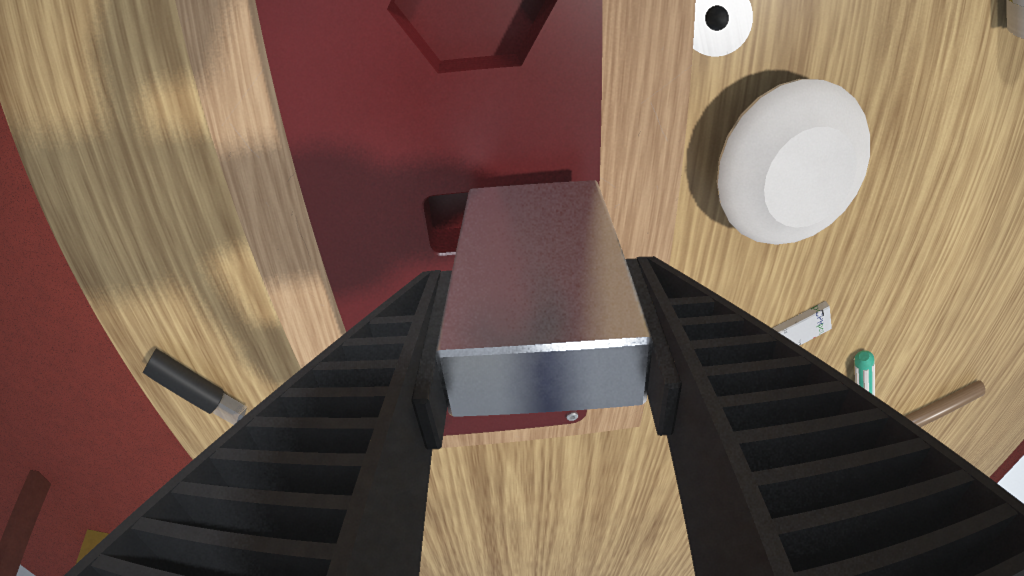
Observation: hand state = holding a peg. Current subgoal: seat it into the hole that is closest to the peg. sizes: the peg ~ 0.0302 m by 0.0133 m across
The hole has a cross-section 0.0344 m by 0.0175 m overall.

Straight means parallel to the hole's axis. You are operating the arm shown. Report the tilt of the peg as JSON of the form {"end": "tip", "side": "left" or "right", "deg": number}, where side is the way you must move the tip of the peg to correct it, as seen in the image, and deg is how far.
{"end": "tip", "side": "left", "deg": 4}
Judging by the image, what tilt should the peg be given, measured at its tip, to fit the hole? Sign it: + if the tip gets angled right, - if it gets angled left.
-4°
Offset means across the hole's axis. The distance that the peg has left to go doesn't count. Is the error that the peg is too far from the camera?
No
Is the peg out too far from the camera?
No
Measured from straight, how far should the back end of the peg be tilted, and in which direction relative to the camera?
6°, away from the camera
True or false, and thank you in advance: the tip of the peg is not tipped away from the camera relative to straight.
False
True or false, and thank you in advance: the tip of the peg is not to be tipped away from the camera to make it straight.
True
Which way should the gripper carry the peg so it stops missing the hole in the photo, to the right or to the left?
It should carry it to the left.
